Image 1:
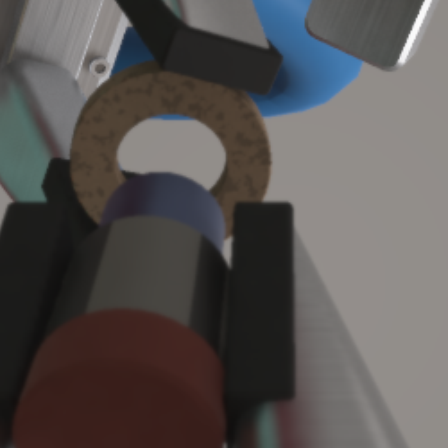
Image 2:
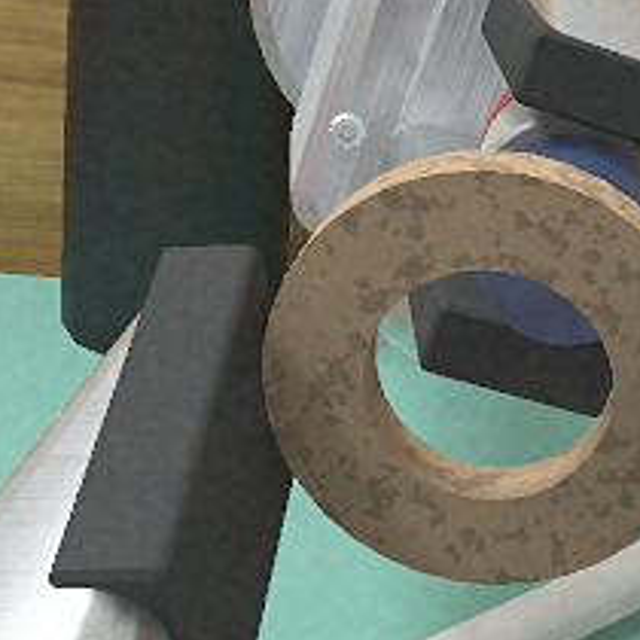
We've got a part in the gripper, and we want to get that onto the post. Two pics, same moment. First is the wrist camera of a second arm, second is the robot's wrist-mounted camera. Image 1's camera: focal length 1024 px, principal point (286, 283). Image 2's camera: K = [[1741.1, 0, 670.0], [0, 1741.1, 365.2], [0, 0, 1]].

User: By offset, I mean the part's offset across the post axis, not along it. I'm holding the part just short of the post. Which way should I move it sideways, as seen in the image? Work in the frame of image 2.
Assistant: Right.
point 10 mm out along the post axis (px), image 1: (170, 193)
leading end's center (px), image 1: (171, 167)
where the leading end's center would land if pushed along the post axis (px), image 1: (152, 255)
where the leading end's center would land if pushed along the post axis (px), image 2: (513, 259)
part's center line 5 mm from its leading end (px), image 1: (171, 154)
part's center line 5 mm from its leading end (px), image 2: (489, 386)
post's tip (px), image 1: (163, 227)
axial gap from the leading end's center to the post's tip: 28.1 mm

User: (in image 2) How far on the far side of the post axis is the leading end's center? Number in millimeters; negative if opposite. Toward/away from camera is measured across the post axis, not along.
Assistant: +0.8

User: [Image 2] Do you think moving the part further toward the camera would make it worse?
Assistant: No
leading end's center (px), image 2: (496, 359)
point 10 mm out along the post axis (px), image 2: (564, 288)

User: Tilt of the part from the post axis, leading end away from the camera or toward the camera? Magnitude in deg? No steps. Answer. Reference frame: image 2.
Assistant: toward, 5°
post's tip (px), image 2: (566, 257)
